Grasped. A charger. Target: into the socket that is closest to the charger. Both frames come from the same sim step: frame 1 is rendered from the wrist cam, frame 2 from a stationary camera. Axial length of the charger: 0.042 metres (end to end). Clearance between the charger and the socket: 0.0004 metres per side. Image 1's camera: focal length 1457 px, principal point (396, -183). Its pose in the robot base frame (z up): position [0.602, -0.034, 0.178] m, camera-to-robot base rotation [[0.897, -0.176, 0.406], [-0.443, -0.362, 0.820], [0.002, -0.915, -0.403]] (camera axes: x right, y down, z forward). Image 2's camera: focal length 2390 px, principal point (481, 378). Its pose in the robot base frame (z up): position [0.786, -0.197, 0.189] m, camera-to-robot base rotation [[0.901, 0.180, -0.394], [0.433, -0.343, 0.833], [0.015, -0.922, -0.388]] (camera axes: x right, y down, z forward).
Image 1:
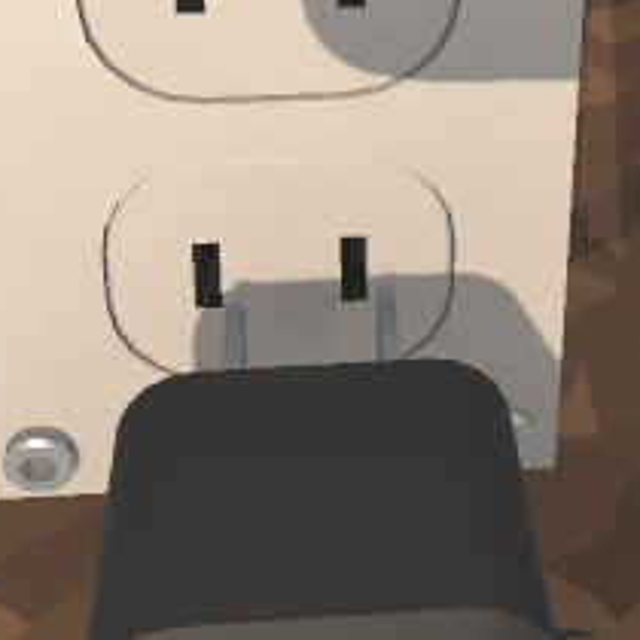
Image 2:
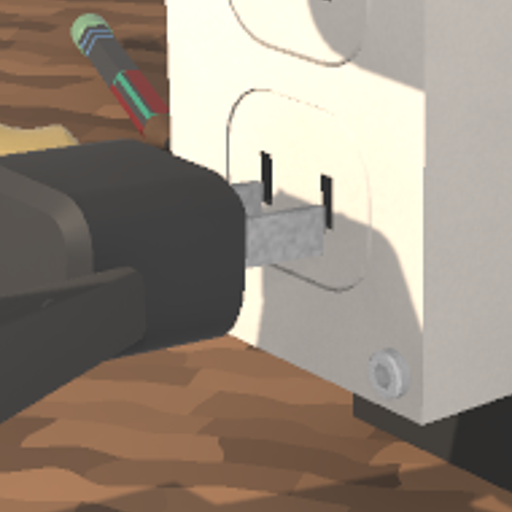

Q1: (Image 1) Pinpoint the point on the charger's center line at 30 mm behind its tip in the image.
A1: (320, 608)
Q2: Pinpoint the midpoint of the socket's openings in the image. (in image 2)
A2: (296, 189)
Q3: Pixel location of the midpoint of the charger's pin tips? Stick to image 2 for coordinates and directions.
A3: (291, 216)
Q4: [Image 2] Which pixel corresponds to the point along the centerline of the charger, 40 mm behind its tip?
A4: (24, 261)
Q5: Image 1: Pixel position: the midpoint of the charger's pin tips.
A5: (310, 315)
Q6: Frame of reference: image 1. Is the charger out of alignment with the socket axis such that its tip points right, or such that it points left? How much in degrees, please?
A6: 0°
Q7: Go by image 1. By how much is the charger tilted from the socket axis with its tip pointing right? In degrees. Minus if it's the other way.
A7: 0
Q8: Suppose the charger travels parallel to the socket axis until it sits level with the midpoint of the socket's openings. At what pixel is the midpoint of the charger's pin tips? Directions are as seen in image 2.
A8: (308, 211)
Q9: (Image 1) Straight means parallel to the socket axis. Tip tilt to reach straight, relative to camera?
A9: 5° toward the camera.
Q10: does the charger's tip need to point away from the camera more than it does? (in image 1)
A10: no
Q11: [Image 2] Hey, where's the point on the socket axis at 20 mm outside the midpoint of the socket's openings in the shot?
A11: (169, 222)
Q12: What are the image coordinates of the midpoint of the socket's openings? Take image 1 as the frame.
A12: (280, 272)
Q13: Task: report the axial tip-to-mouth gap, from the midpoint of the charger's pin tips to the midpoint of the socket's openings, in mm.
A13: 3 mm
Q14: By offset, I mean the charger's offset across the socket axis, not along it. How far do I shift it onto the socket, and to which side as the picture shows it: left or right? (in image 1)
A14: 3 mm to the left
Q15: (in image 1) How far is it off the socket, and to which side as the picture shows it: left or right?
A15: 3 mm to the right
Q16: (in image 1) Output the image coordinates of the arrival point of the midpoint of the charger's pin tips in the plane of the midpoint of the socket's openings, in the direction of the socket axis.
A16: (310, 292)
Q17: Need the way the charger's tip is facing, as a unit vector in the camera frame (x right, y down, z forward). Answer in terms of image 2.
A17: [0.73, -0.18, 0.66]
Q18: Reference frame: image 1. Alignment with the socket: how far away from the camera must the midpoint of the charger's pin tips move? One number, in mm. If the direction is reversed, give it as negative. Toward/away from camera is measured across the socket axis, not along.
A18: -2
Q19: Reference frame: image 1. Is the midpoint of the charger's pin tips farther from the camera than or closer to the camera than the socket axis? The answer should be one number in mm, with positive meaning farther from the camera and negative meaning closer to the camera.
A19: 2
